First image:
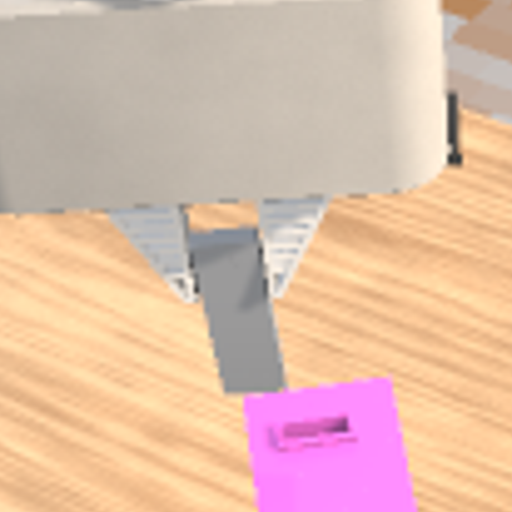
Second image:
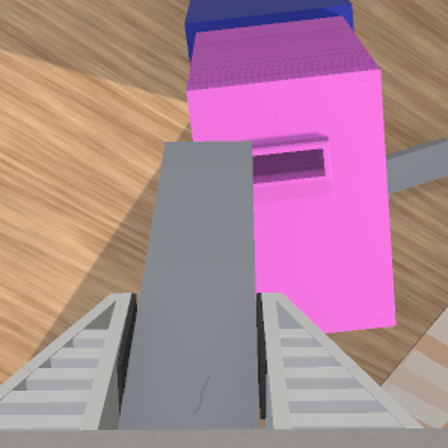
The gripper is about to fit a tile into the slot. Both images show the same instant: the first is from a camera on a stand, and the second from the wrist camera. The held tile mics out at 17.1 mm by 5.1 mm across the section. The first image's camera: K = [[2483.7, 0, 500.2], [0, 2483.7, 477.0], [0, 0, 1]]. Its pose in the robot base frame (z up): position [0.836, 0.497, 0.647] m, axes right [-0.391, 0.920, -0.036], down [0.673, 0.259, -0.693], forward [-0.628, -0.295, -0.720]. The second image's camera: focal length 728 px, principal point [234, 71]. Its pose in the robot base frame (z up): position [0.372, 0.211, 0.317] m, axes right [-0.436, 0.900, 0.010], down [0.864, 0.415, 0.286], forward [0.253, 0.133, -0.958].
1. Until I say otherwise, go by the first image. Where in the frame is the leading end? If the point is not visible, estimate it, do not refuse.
[255, 386]

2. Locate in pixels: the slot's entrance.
[314, 428]

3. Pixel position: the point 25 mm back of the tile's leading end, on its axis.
[243, 331]

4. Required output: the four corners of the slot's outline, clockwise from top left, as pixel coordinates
[279, 424], [347, 414], [350, 431], [282, 441]

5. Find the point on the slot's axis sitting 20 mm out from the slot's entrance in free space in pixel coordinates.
[308, 374]

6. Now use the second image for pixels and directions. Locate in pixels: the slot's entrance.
[281, 167]

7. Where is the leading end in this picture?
[209, 151]

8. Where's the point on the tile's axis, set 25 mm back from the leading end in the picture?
[203, 234]

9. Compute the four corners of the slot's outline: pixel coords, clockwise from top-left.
[236, 157], [323, 148], [325, 176], [240, 185]

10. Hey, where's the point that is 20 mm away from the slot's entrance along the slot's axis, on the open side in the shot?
[288, 210]

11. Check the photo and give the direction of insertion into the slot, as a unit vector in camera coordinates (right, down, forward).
[-0.01, -0.29, 0.96]

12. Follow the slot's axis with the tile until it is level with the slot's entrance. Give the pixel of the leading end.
[210, 133]

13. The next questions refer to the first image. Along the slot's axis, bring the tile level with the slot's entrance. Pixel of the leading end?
[259, 411]

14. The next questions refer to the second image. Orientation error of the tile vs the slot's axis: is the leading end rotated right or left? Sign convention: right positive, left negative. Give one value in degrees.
+2

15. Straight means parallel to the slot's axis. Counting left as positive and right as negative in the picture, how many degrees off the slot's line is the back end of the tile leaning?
2°

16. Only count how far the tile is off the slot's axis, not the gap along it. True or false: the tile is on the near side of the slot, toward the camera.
True

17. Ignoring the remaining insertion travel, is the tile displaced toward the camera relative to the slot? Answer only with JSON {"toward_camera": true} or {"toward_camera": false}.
{"toward_camera": true}

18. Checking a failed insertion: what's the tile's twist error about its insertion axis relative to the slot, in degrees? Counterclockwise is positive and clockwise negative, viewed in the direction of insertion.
-5°

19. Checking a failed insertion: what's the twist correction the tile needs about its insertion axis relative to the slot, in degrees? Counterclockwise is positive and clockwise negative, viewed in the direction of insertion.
5°

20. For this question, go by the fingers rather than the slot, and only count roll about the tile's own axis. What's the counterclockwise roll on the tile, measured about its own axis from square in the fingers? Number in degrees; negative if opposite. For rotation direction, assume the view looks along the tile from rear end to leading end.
+2

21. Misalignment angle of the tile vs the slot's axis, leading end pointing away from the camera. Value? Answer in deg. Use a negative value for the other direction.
-11

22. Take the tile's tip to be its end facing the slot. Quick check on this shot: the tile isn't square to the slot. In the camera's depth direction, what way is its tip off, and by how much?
Toward the camera, 11°

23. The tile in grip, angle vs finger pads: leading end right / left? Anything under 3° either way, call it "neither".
neither

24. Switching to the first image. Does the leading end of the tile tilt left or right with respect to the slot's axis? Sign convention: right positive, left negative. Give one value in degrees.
+2
